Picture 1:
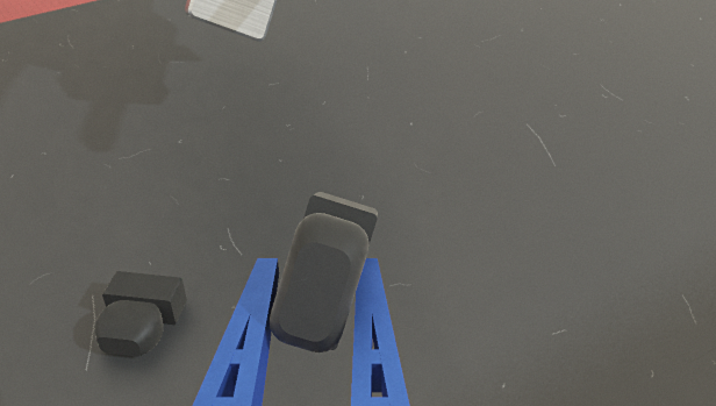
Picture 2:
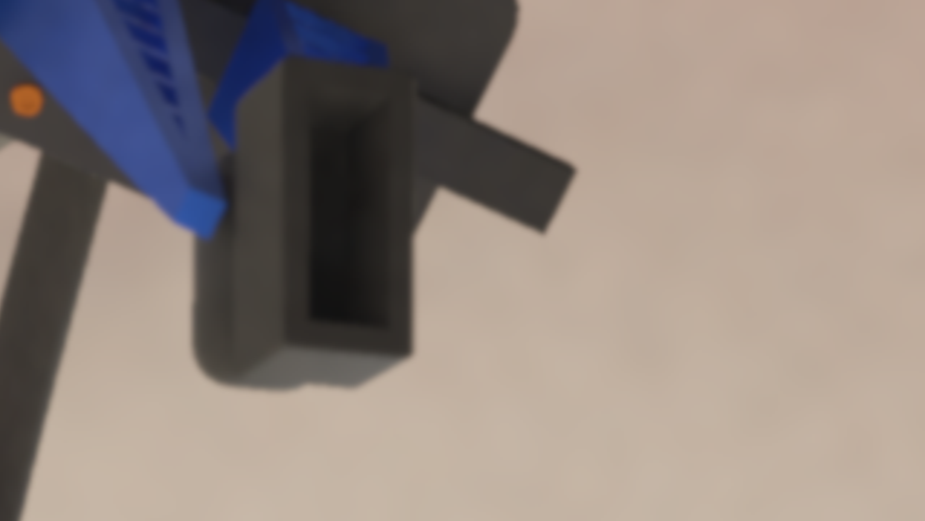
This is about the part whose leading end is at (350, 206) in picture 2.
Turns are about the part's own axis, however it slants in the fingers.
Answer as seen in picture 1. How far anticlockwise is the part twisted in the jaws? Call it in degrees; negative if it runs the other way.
-17
